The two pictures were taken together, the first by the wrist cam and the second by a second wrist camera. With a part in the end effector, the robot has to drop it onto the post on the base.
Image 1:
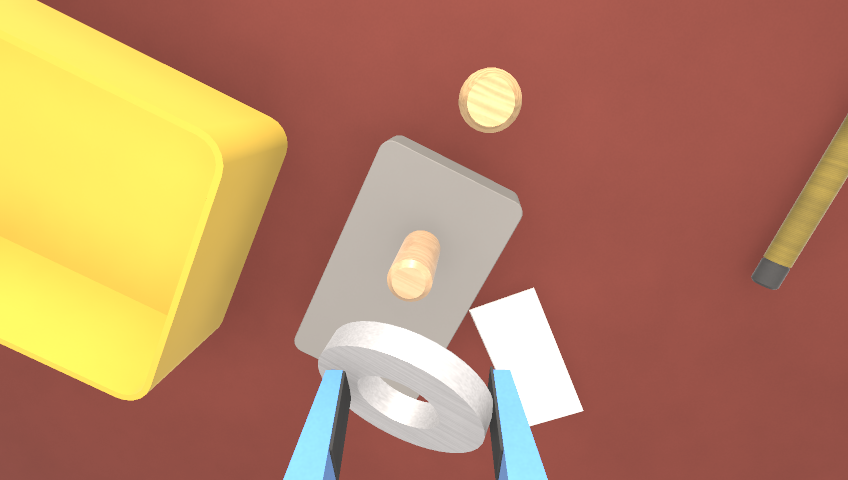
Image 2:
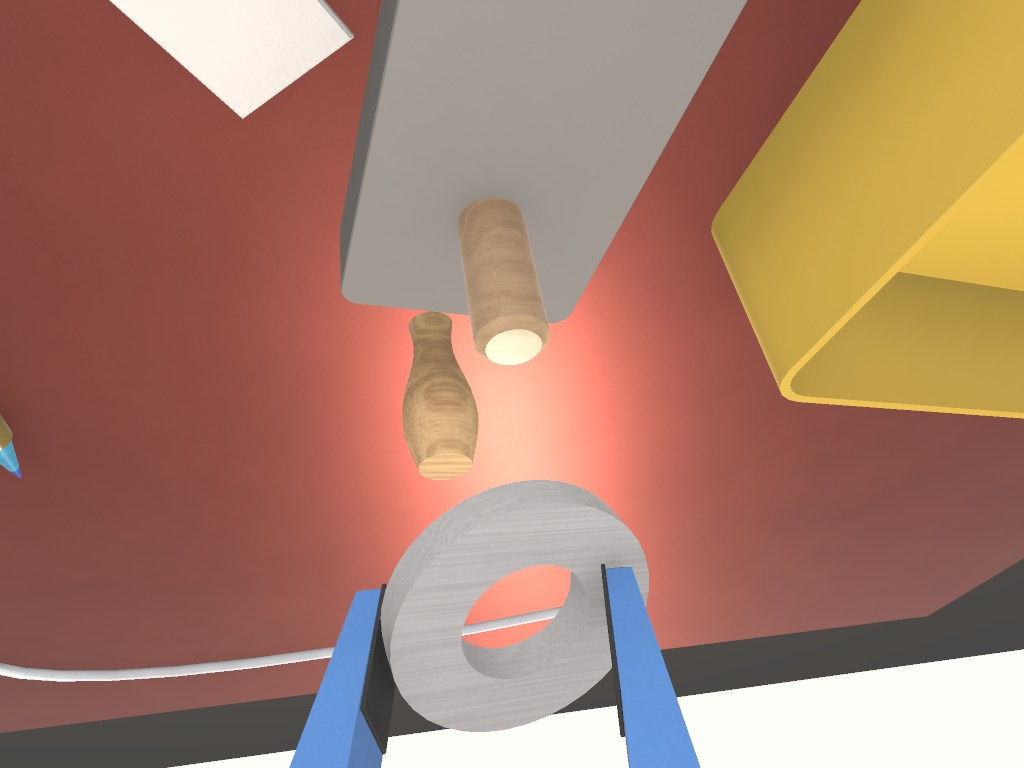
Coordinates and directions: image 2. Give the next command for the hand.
Tilt the part's back end 16.1 degrees left and 28.2 degrees farther from the camera, pivoting on its leading end. Move the part 7.5 mm right and 2.4 mm farther from the camera. Then guide it straight on.
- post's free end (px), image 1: (408, 283)
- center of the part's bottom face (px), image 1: (410, 377)
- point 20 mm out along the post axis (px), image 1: (398, 310)
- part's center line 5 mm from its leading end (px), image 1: (401, 396)
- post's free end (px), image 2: (513, 347)
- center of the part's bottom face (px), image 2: (511, 594)
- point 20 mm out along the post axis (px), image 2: (529, 434)
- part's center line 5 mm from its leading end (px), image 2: (523, 615)
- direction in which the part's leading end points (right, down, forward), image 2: [-0.36, -0.38, 0.85]
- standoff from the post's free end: 49.1 mm
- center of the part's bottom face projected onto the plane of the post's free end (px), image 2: (474, 346)
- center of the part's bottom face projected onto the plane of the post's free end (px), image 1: (431, 291)

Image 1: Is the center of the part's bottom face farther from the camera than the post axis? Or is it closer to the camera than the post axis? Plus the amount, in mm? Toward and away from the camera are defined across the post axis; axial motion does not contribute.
farther, 0.7 mm
